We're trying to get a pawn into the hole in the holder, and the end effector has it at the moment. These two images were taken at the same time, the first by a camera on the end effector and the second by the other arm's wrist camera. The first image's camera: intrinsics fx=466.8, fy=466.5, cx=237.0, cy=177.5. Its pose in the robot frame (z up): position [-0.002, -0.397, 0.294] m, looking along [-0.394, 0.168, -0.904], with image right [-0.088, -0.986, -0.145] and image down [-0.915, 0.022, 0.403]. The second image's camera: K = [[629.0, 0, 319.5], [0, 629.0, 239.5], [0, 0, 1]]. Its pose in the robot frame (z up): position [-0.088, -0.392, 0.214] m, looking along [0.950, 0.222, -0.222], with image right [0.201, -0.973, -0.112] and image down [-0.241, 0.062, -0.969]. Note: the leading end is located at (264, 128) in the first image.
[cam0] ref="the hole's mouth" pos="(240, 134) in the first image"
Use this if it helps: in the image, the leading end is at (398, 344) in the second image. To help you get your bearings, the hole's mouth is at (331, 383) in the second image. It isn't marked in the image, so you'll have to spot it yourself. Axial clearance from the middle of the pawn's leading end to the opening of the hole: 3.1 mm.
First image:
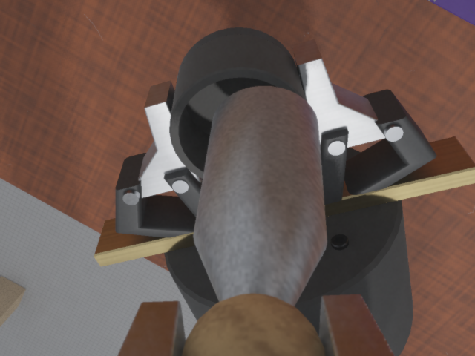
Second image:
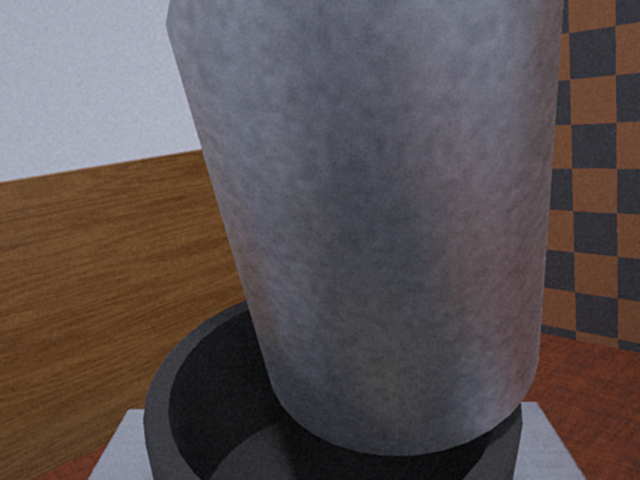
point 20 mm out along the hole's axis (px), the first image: (243, 187)
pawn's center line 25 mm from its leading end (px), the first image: (260, 212)
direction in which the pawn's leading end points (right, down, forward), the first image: [0.07, -0.73, 0.68]
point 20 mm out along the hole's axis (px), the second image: (327, 185)
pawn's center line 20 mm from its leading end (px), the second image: (376, 152)
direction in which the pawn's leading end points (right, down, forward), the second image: [0.15, 0.80, 0.58]
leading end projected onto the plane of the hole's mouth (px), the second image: (397, 369)
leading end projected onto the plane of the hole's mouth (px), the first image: (264, 121)

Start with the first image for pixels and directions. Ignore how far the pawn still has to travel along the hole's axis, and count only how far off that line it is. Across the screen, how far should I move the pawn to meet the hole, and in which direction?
6 mm to the left

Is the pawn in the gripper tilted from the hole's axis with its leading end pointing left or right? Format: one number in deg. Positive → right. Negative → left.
6

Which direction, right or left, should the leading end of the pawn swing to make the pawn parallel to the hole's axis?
left

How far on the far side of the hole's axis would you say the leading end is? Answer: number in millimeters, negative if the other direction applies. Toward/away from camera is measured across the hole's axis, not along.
-3

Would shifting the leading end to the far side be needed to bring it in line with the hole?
yes

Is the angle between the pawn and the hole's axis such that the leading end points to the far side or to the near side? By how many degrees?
8° to the near side

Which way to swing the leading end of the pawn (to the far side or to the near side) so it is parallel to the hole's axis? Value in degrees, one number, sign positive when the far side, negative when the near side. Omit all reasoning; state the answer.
8

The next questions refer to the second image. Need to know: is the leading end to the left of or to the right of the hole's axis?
right

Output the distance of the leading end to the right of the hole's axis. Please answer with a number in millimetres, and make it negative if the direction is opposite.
6

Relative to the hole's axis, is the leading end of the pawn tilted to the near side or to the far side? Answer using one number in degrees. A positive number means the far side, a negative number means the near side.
7

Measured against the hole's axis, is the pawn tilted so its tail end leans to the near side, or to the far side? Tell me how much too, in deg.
7° to the near side
